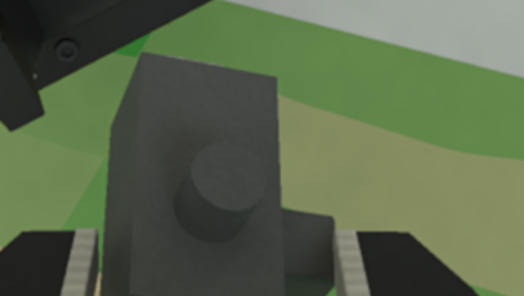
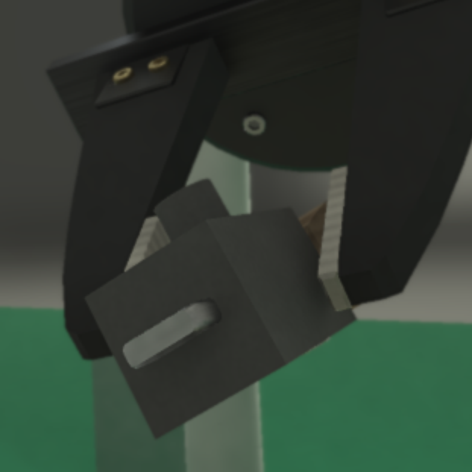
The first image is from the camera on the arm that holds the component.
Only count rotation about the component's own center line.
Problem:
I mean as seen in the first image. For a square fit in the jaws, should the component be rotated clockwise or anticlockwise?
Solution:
Anticlockwise
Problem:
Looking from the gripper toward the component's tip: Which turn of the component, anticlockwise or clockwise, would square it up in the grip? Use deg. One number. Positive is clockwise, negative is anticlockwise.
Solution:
-17
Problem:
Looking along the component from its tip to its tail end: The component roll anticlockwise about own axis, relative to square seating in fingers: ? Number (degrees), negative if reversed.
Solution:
17
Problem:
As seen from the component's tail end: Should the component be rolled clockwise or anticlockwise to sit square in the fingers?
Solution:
Anticlockwise
